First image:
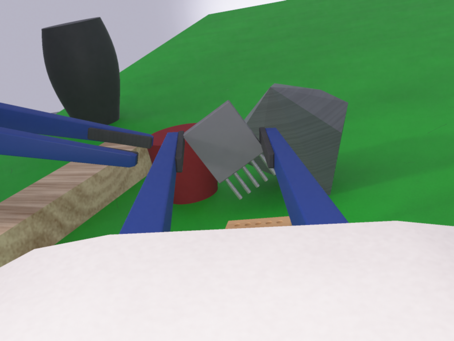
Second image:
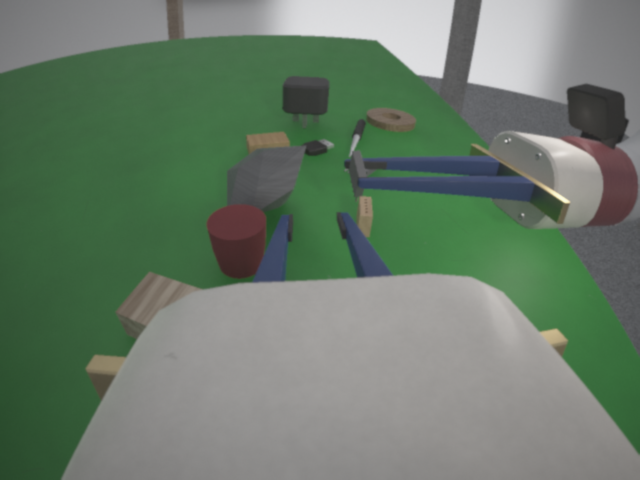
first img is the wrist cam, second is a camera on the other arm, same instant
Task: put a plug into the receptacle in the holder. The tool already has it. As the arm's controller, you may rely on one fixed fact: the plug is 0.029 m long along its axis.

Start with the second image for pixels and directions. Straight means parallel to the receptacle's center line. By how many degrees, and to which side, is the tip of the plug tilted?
3° to the left
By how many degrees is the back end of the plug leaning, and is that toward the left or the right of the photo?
3°, toward the right.
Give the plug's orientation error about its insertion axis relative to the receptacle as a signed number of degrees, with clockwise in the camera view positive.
-14°
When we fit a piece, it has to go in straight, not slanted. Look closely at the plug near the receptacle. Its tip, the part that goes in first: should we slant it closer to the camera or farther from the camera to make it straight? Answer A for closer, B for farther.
A
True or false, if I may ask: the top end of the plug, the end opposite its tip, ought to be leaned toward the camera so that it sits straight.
False
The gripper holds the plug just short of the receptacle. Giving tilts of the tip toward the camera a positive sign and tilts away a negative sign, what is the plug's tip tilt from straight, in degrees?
-27°
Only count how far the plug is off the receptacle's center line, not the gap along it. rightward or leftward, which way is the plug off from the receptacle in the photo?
leftward
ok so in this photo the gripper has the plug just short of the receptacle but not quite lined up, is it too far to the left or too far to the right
too far to the left
